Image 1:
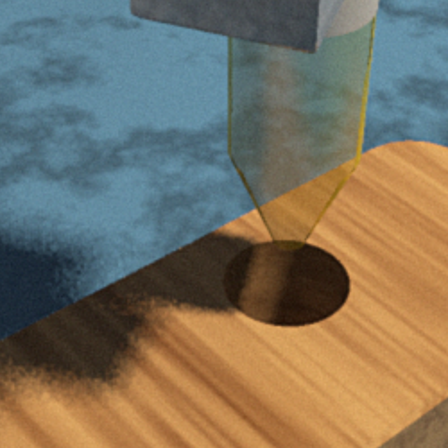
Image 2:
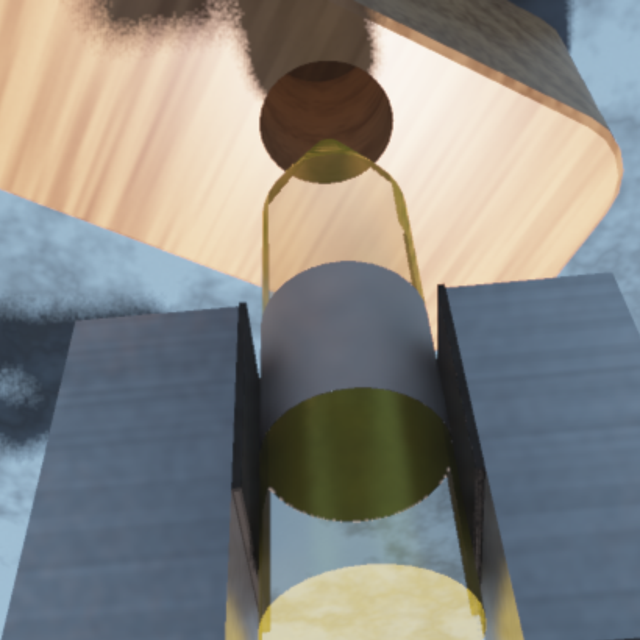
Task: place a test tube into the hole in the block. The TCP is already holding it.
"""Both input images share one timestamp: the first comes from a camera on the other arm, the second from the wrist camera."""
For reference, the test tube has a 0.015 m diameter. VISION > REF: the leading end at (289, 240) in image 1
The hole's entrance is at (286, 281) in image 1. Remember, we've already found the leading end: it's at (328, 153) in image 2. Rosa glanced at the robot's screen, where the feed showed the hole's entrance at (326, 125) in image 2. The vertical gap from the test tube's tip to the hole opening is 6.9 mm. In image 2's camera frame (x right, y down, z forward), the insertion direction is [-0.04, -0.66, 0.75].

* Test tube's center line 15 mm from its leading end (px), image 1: (295, 137)
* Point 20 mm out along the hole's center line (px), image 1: (294, 150)
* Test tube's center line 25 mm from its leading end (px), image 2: (340, 285)
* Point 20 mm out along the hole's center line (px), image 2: (334, 216)
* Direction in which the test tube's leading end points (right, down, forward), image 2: [-0.04, -0.66, 0.75]
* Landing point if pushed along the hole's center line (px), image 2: (326, 125)
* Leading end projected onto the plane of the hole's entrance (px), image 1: (286, 281)

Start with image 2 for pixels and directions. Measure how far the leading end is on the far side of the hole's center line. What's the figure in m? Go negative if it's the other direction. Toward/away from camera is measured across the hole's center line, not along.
0.0000

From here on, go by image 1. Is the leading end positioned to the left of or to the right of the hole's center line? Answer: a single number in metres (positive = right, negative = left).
0.0000
